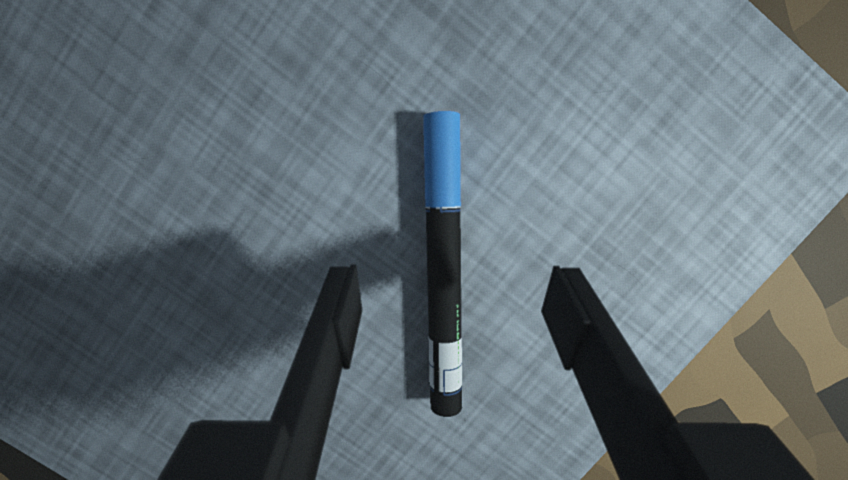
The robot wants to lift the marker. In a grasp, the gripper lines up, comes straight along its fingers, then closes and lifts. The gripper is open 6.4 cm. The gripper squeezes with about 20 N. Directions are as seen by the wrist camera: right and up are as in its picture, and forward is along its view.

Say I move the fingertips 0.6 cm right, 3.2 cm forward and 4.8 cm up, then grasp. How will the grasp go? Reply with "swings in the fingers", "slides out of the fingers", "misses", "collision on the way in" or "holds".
holds
